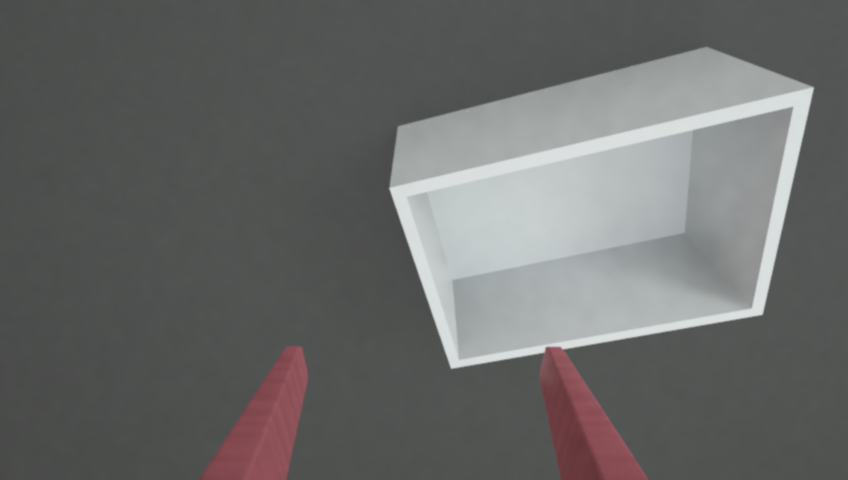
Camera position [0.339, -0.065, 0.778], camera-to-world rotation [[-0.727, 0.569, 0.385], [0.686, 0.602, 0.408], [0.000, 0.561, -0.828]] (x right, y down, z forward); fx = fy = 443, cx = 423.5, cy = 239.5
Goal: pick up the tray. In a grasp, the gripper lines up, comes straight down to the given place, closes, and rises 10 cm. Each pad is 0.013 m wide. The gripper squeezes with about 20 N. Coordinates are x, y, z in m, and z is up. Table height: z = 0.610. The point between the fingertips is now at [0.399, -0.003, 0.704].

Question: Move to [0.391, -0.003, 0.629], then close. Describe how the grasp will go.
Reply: It's held firmly, and lifts cleanly.

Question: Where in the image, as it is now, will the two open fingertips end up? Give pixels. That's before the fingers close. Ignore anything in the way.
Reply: [360, 195] and [514, 195]
